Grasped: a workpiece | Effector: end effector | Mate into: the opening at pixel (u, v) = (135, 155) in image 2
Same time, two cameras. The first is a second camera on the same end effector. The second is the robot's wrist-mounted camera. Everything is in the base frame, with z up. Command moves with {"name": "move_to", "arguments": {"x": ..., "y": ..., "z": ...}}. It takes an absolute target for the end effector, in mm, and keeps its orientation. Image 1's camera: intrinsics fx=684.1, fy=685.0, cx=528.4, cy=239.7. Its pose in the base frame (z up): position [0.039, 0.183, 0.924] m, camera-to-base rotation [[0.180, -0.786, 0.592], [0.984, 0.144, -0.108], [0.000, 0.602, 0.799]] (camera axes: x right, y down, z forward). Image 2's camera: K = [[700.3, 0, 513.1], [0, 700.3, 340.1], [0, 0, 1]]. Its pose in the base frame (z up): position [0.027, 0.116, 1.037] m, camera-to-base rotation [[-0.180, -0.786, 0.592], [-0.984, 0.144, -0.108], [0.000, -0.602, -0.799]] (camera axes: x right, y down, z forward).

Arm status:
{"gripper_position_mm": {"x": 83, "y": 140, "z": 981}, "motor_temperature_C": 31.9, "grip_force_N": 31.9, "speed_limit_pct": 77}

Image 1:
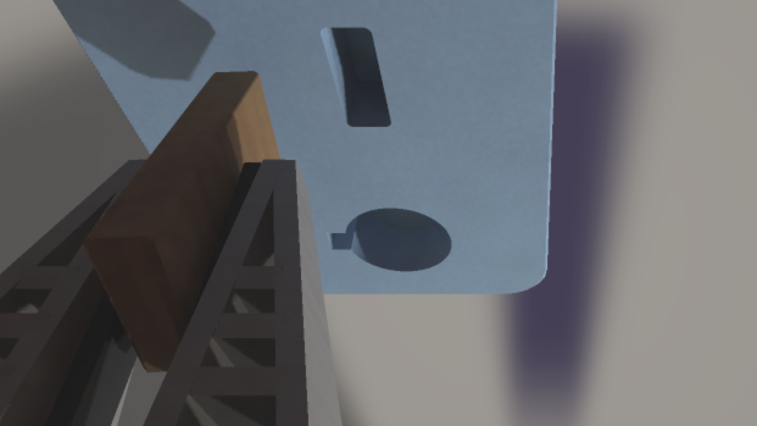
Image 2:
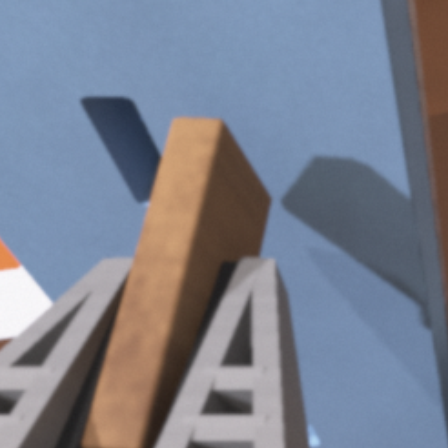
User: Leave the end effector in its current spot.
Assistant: {"name": "move_to", "arguments": {"x": 83, "y": 140, "z": 981}}

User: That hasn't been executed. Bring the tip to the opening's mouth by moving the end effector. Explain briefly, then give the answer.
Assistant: Now at {"x": 83, "y": 140, "z": 981}
Move by {"x": 7, "y": 13, "z": -3}
x: 83 + 7 = 90
y: 140 + 13 = 153
z: 981 - 3 = 978
Final answer: {"name": "move_to", "arguments": {"x": 90, "y": 153, "z": 978}}
